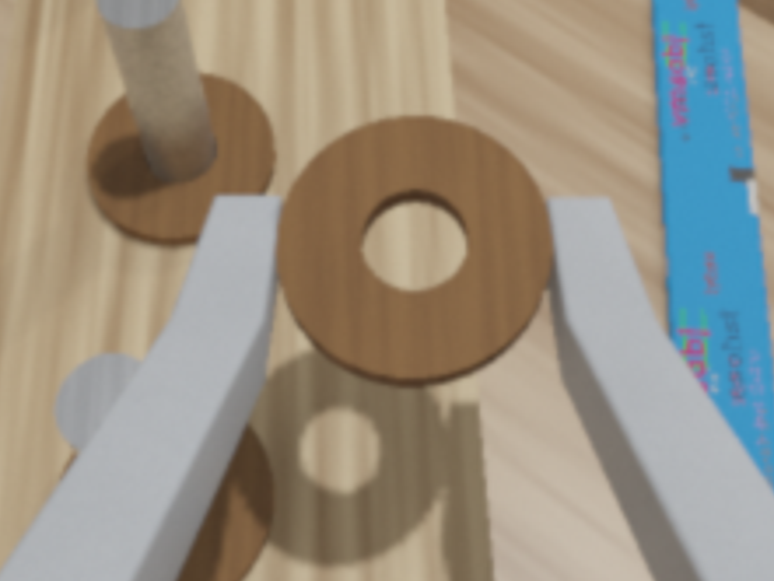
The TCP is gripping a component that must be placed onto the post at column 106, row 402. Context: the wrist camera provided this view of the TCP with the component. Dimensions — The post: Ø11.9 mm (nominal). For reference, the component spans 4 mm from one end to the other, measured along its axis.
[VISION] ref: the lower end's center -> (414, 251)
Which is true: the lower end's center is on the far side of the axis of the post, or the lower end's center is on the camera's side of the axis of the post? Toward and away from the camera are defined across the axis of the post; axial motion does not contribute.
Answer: Far side

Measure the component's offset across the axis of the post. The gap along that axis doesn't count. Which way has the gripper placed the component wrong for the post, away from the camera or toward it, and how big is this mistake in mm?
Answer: Away from the camera, 4 mm.

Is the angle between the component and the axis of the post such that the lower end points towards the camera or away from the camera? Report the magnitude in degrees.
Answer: Away, 0.9°

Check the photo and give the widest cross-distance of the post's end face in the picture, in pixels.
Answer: 109 px

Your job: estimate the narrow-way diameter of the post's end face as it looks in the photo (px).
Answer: 94 px

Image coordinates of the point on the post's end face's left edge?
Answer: (55, 416)

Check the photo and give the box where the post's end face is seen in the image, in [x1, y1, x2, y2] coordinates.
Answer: [54, 352, 157, 453]

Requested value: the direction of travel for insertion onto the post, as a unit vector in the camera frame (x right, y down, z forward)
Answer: [-0.07, 0.57, 0.82]

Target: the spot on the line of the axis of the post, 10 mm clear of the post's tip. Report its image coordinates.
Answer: (91, 375)

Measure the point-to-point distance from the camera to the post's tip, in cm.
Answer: 16.6 cm

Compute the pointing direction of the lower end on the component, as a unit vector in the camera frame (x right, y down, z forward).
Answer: [-0.04, 0.55, 0.83]

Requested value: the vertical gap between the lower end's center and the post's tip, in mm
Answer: 11 mm
